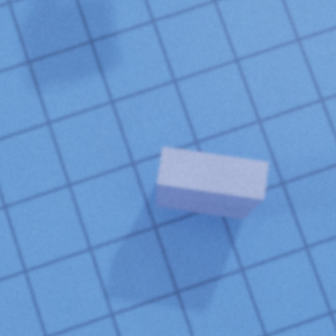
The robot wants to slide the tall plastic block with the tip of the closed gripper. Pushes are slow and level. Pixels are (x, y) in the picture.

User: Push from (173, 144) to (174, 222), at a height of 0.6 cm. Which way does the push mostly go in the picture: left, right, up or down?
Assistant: down

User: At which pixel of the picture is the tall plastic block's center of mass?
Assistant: (207, 186)

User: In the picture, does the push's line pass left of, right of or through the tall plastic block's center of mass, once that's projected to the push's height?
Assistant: Left of it

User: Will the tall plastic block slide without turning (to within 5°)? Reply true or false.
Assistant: false
